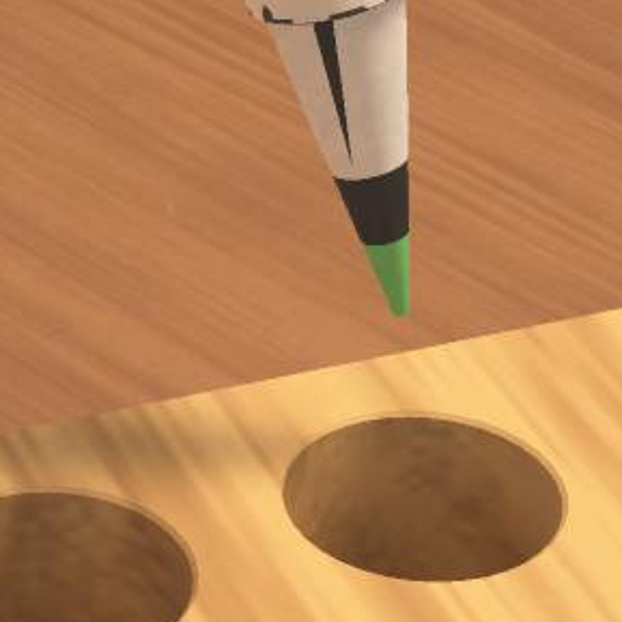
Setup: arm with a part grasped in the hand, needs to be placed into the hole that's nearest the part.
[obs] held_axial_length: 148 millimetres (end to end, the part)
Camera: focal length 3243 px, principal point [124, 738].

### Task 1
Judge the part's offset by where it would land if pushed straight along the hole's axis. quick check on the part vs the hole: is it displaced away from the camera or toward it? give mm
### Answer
away from the camera, 4.7 mm

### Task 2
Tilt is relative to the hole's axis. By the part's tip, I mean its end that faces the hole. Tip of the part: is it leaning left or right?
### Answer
Right.

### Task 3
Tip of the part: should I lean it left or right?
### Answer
Left.

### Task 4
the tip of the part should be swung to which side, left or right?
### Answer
left

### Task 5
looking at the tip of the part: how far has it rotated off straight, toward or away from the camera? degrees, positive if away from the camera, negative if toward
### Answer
-7°

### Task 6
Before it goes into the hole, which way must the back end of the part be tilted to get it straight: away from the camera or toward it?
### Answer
The back end must be tilted 7° toward the camera.

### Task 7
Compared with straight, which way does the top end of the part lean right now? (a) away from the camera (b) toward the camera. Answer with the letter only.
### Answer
a

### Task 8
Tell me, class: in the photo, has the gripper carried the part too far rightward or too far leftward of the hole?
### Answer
It has carried it too far leftward.
